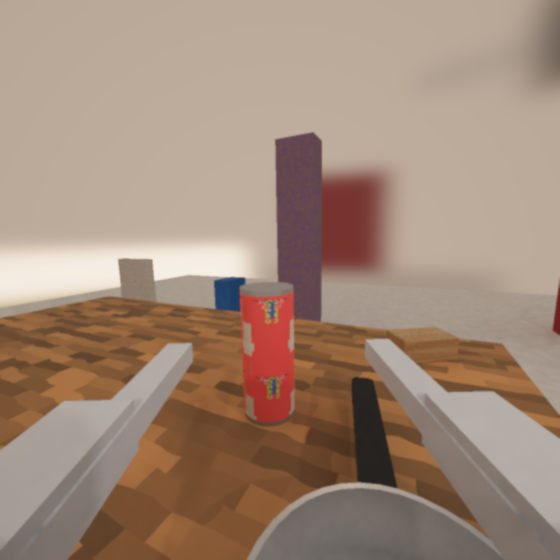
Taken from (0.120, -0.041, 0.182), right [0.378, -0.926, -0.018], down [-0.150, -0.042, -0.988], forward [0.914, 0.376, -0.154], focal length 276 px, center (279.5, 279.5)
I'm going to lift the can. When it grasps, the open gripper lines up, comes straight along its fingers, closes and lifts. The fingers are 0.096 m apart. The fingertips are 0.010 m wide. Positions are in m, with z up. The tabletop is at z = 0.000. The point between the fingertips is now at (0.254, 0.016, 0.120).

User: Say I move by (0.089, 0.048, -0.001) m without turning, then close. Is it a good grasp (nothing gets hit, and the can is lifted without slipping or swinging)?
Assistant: No.

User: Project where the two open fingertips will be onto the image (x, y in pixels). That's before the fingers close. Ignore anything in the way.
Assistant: (215, 307) and (320, 305)

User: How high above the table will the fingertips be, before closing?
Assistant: 0.119 m

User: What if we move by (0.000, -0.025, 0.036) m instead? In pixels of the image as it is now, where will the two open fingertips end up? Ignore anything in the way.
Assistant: (227, 290) and (417, 287)

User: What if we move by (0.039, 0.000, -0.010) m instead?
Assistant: (231, 343) and (369, 340)

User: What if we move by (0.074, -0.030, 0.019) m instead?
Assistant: (289, 295) and (416, 292)

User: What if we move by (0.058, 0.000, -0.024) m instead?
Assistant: (245, 352) and (371, 349)

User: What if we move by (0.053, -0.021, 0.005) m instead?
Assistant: (267, 319) and (404, 317)

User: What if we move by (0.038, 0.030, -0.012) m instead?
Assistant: (194, 341) and (326, 339)

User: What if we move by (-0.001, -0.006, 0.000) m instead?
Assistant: (201, 353) and (376, 350)

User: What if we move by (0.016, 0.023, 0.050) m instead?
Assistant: (175, 258) and (331, 255)
